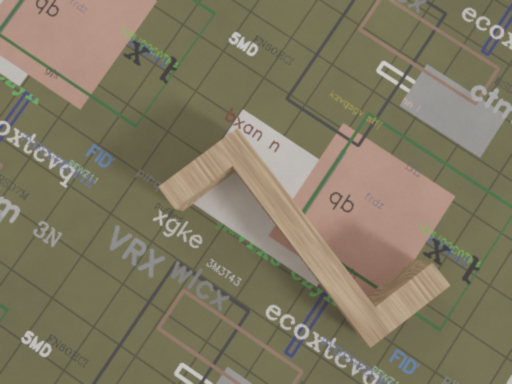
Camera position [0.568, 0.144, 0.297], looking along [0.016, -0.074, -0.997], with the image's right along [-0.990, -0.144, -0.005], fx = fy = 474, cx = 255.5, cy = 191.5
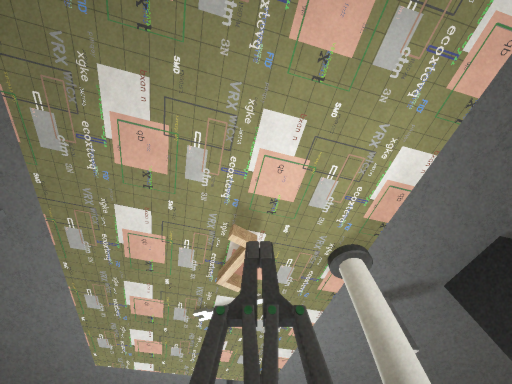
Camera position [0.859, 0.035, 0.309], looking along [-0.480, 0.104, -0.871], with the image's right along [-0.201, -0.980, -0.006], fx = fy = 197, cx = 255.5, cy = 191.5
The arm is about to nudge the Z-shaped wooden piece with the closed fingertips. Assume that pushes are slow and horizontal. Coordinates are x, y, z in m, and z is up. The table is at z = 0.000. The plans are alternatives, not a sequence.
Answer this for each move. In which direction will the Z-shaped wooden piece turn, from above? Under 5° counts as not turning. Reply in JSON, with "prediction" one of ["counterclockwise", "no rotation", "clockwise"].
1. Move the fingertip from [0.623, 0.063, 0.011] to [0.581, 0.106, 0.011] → {"prediction": "no rotation"}
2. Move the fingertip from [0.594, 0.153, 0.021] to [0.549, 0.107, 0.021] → {"prediction": "clockwise"}
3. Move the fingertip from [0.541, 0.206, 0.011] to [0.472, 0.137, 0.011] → {"prediction": "counterclockwise"}
